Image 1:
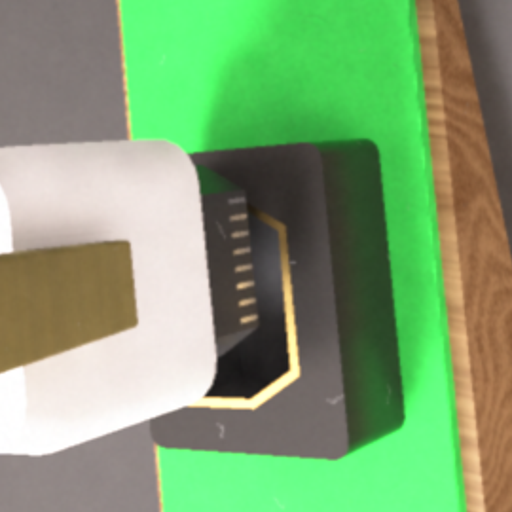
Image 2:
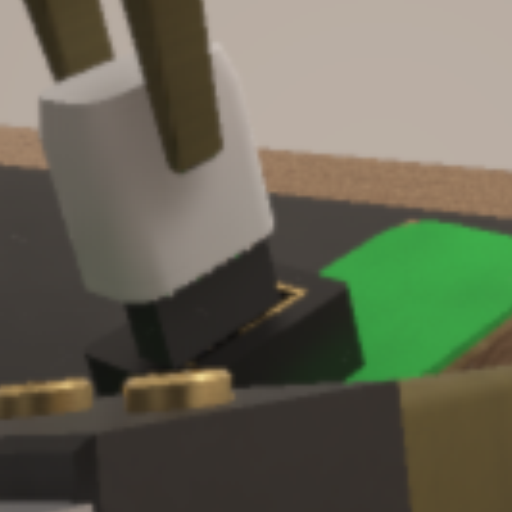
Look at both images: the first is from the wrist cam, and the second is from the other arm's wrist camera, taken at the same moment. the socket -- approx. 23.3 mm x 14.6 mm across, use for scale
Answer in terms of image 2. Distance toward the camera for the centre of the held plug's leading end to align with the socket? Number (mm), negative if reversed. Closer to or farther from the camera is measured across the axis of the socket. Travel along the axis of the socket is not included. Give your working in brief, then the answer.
Image 2: tip at [200, 325], socket at [217, 316]
Image 1: tip at [203, 259], socket at [231, 301]
Let g be the gap along the axis, d the offset away from image 2's camera, and s the offset to the right in image 2
s ≈ -2.9 mm
In image 2 it looks -0.7 mm out along the axis: 0.9 g + 0.45 d = -0.7
In image 1 it looks 2.1 mm out along the axis: 0.55 g - 0.6 d + 0.59 s = 2.1
Solving: g = 1.6 mm, d = -4.8 mm
Final answer: -4.8

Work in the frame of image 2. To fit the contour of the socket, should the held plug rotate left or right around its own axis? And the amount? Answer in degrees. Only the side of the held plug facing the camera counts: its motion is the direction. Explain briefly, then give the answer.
Across its tip, its midline runs from [145, 360] to [252, 293]
Matched to the socket, that would run from [144, 360] to [253, 293]
So it's rolled about 1° right
Final answer: Left, 1°

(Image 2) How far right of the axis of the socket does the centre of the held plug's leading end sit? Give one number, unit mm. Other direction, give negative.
-2.9

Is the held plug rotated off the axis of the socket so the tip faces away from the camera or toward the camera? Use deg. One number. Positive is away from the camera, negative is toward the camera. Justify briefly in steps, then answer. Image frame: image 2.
If it were straight, the held plug would be seen about 63° from end-on
It's seen about 63° from end-on
Its tail end leans 63 - 63 = 0°
Final answer: 0
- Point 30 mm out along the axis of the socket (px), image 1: [74, 339]
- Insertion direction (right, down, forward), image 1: [0.59, 0.01, 0.81]
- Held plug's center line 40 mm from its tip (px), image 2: [136, 87]
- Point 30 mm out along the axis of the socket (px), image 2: [172, 146]
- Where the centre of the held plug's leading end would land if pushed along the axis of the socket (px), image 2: [203, 335]
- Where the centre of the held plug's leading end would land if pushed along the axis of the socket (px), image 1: [210, 258]

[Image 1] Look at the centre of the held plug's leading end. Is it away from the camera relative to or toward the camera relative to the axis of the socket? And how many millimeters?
Away, 1.6 mm

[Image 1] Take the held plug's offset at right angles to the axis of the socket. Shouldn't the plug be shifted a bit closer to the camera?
Yes
